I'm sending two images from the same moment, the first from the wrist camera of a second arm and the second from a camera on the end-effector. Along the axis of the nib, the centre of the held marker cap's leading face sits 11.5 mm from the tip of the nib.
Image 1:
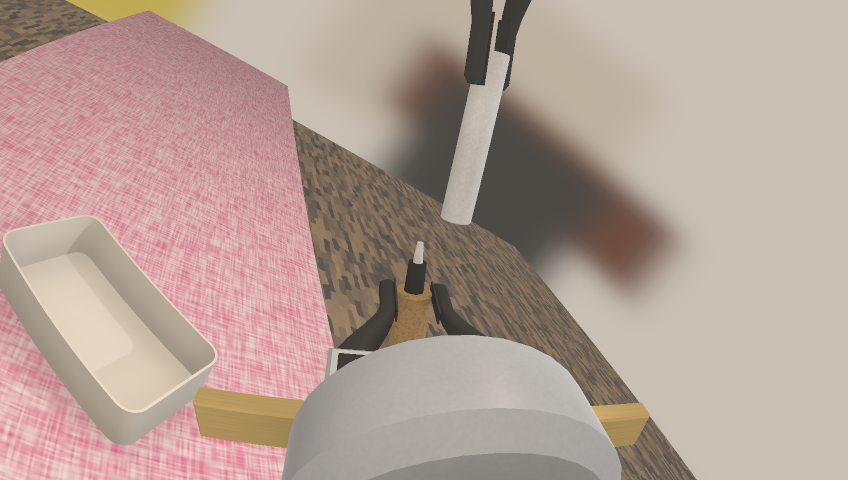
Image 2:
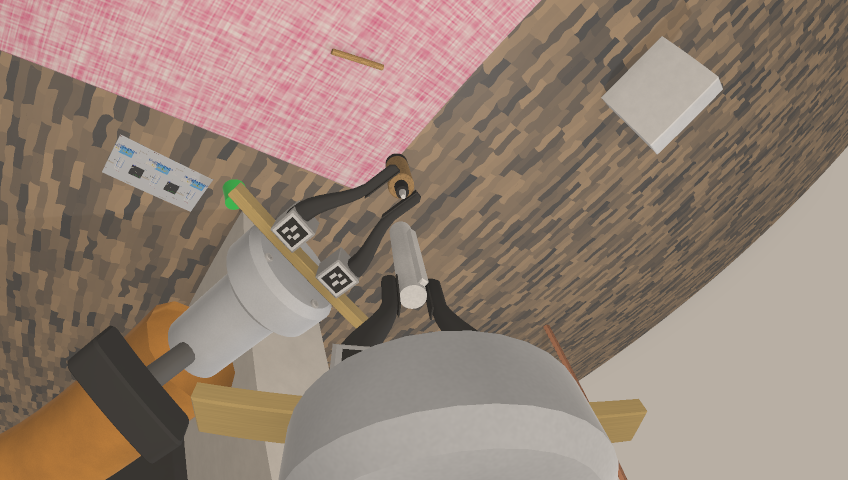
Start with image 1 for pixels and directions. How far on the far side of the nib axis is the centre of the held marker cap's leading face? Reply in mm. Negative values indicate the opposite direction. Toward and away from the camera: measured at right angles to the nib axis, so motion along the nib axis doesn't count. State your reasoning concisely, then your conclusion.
Image 1: leading end at (455, 220), nib at (420, 242)
Image 2: leading end at (400, 231), nib at (403, 196)
Let g be the gap along the axis, d the offset away from image 1's camera, and s the offset to the right in image 1
s ≈ 10.2 mm
In image 1 it looks 8.5 mm out along the axis: 0.95 g + 0.31 d - 0.01 s = 8.5
In image 2 it looks -4.4 mm across the axis (right is positive): 0.96 d + 0.28 s = -4.4
Solving: g = 11.5 mm, d = -7.6 mm
Answer: -7.6
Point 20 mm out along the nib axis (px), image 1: (428, 184)
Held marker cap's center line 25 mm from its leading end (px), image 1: (473, 142)
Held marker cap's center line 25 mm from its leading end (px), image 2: (405, 258)
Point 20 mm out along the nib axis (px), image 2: (406, 210)
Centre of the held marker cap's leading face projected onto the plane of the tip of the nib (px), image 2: (399, 222)
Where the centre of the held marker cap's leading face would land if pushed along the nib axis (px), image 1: (449, 254)
